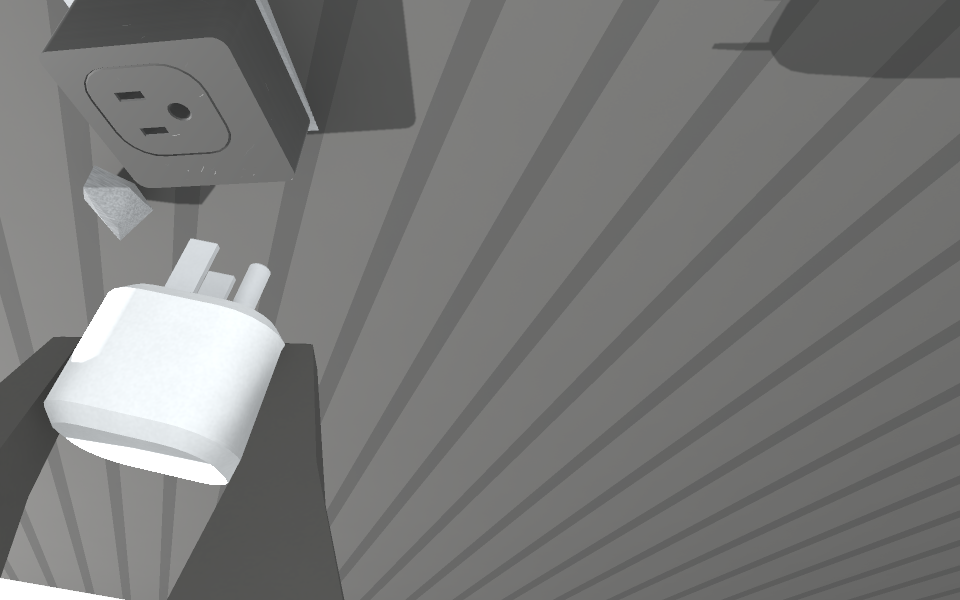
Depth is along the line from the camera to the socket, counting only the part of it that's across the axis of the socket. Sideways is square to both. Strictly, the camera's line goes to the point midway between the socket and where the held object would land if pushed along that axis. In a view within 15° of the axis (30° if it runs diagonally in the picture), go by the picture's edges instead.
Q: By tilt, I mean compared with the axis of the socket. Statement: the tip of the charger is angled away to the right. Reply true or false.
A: true
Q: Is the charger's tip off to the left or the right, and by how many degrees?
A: The right, 7°
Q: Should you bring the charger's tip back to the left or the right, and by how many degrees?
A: The left, 7°
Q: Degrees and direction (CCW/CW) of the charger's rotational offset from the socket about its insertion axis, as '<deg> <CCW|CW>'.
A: 10 CW
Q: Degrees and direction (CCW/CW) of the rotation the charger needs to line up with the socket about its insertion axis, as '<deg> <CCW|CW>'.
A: 10 CCW
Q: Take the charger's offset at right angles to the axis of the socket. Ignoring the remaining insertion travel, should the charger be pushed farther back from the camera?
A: Yes.
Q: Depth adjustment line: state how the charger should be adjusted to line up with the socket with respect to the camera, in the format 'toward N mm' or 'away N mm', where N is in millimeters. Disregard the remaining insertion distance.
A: away 25 mm
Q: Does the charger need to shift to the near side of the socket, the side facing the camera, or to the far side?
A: far
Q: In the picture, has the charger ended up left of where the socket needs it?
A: No
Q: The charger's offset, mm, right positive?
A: 28 mm
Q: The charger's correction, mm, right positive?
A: -28 mm
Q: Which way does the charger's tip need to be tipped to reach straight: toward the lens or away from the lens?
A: Away from the lens, by 6°.
